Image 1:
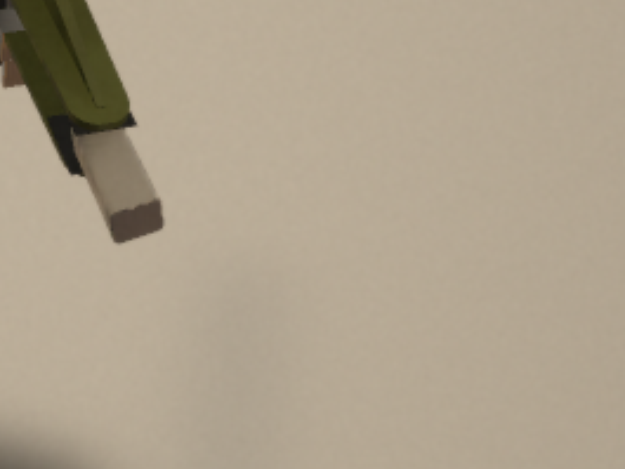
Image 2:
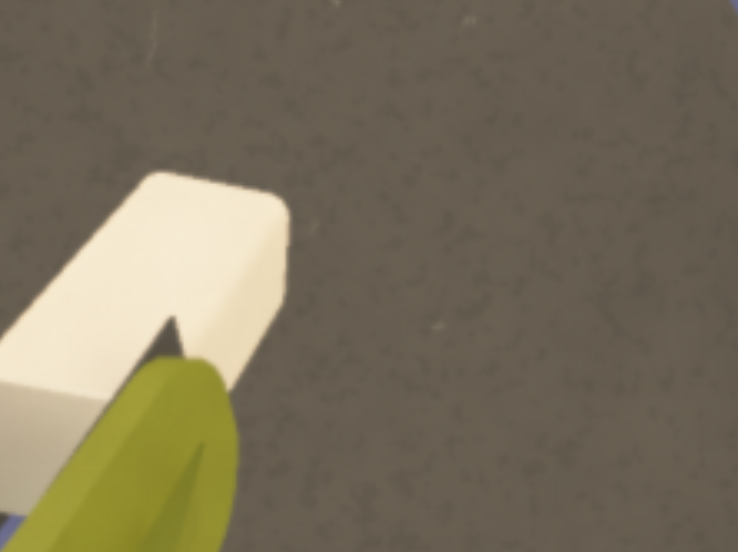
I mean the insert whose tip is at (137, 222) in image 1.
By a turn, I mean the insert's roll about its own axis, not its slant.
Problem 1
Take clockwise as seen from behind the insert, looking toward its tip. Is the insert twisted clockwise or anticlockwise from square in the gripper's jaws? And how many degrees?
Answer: 12.9° clockwise

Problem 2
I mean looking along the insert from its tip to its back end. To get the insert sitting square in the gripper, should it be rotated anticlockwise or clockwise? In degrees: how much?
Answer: 12.9° clockwise

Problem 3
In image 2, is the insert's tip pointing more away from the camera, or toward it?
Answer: Away

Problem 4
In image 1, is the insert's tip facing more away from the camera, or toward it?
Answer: Toward

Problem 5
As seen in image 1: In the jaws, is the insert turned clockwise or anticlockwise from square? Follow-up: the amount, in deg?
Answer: 12.9° anticlockwise

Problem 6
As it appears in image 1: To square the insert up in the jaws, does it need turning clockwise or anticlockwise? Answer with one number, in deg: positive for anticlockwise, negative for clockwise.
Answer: -12.9
